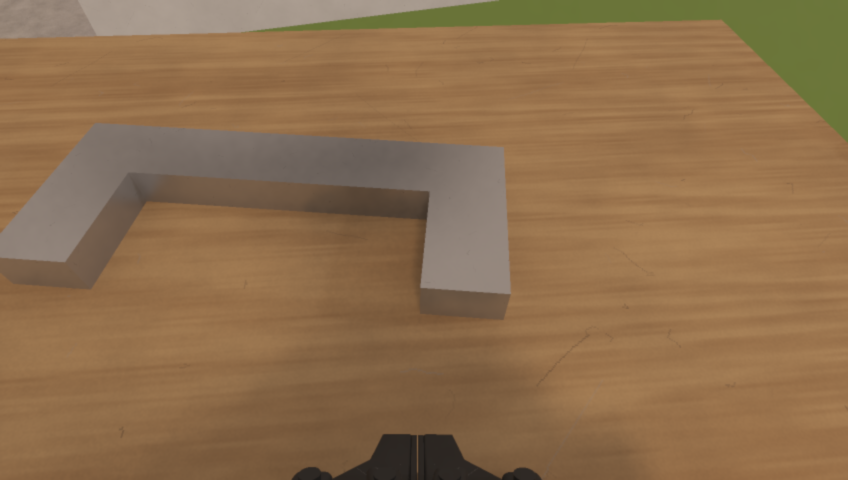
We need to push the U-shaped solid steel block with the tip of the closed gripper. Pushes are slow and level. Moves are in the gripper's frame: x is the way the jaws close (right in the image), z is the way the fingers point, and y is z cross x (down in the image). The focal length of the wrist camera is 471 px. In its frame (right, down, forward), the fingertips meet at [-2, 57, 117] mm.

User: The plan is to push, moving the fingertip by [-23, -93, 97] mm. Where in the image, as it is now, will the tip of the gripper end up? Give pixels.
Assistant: [367, 131]

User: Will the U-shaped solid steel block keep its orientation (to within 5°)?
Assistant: No

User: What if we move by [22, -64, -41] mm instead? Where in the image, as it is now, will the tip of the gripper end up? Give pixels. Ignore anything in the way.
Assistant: [573, 226]

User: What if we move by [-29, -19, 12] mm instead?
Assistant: [310, 373]
